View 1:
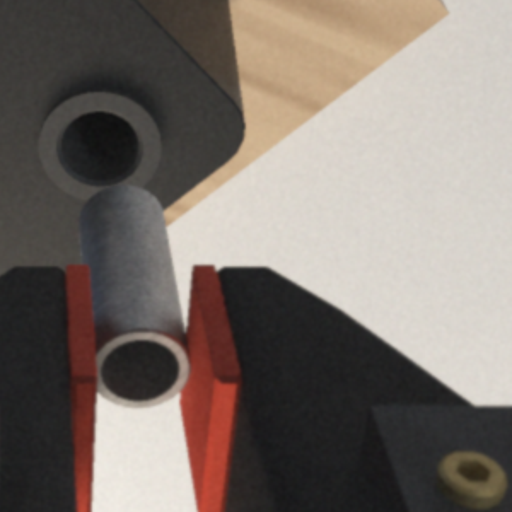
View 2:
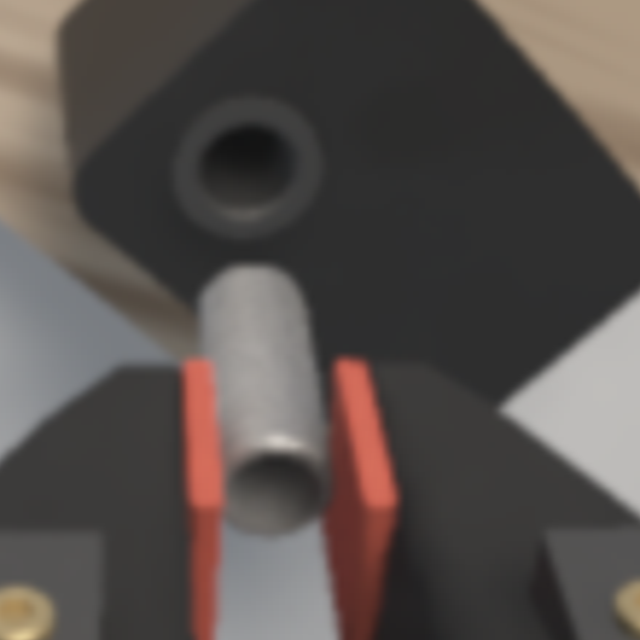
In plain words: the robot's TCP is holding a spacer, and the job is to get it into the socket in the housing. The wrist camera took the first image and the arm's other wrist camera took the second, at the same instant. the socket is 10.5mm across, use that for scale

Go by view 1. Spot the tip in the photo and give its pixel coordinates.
(121, 222)
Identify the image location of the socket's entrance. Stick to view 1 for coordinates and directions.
(99, 148)
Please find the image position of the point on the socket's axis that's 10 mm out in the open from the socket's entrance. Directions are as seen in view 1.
(96, 185)
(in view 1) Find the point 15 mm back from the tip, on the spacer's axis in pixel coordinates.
(130, 296)
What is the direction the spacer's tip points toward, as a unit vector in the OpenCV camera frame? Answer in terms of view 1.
[0.00, -0.57, 0.83]
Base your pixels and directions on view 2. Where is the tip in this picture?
(251, 311)
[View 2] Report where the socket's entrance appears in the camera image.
(248, 171)
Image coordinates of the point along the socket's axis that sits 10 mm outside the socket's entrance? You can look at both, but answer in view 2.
(263, 213)
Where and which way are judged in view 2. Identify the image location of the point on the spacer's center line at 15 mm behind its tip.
(262, 401)
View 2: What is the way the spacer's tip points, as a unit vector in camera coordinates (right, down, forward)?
[0.00, -0.57, 0.83]
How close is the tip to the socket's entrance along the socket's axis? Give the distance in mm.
24.0 mm
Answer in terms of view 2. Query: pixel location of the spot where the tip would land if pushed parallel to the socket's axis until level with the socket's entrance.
(216, 197)
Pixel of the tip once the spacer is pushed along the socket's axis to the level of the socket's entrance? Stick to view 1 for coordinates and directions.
(126, 128)
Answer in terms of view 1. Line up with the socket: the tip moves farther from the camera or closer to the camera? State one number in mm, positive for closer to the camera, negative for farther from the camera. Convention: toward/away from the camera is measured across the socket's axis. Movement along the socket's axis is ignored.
-3.2
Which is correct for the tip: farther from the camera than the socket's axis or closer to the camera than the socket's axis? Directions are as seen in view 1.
Closer
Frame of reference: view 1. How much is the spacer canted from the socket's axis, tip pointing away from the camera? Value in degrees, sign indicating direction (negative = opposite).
0
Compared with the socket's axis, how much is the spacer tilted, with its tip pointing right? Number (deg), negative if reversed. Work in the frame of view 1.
-5
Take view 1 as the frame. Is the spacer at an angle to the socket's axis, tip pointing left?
Yes
